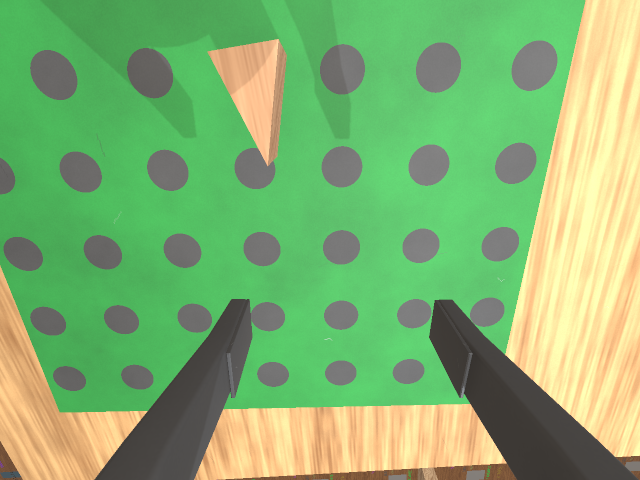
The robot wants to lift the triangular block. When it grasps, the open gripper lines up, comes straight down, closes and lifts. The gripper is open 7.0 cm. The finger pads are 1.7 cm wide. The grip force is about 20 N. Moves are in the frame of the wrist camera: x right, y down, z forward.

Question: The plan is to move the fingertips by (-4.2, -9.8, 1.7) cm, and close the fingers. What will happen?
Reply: A finger catches its edge, and pushes it aside.
